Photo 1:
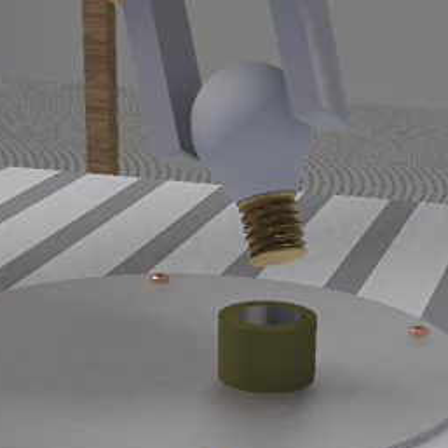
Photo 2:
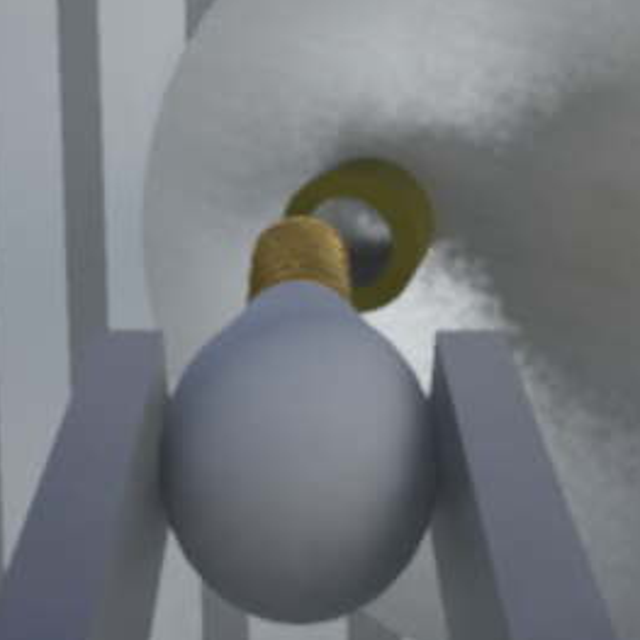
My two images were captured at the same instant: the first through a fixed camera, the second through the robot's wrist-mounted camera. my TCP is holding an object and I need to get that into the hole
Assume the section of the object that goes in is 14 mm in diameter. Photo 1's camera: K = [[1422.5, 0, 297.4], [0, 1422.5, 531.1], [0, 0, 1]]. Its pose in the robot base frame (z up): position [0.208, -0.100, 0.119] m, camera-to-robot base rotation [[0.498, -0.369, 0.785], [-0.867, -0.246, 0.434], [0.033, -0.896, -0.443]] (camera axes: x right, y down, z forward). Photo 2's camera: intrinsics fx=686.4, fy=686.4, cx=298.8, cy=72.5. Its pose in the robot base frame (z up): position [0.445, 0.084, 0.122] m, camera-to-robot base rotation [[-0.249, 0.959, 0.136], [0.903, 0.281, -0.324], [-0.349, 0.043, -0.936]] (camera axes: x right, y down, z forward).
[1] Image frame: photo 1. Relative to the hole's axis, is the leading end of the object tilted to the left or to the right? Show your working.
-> Leading end at [279, 259]
30 mm back along its center line: [252, 129]
If it were straight, that would be at [283, 124]
The difference has a component of 30.4 px to the left
At about 4.49 px/mm, that's 30.4 / 4.49 = 6.8 mm
Its tail end leans asin(6.8 / 30) = 13° that way, so its leading end points to the right
Answer: Right

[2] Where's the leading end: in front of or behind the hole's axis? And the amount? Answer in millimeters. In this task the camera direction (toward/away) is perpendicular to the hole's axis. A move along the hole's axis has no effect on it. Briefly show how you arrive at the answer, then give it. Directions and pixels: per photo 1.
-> Photo 1: leading end at [279, 259], hole at [267, 315]
Photo 2: leading end at [299, 254], hole at [346, 243]
Let g be the gap along the axis, d the offset away from photo 1's camera, and s the offset to the right in photo 1
s ≈ 2.3 mm
In photo 1 it looks 12.6 mm out along the axis: 0.95 g + 0.3 d = 12.6
In photo 2 it looks -3.4 mm across the axis (down is positive): 0.85 d - 0.52 s = -3.4
Solving: g = 14.1 mm, d = -2.6 mm
Answer: In front, 2.6 mm

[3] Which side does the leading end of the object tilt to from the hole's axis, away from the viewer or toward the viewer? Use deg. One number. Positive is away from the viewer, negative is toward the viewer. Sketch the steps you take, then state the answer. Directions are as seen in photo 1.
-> If it were straight, the object would be seen about 75° from end-on
It's seen about 100° from end-on
Its tail end leans 100 - 75 = 25° away from the viewer, so its leading end points toward the viewer
Answer: -25
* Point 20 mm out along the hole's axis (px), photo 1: [269, 230]
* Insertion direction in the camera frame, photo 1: [-0.03, 0.90, 0.44]
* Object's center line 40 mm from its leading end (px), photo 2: [299, 539]
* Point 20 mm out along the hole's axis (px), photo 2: [304, 284]
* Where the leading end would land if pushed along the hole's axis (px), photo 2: [329, 229]
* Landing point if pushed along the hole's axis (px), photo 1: [277, 319]

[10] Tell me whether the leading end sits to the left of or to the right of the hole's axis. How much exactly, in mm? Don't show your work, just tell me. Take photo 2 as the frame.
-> Left, 2.9 mm
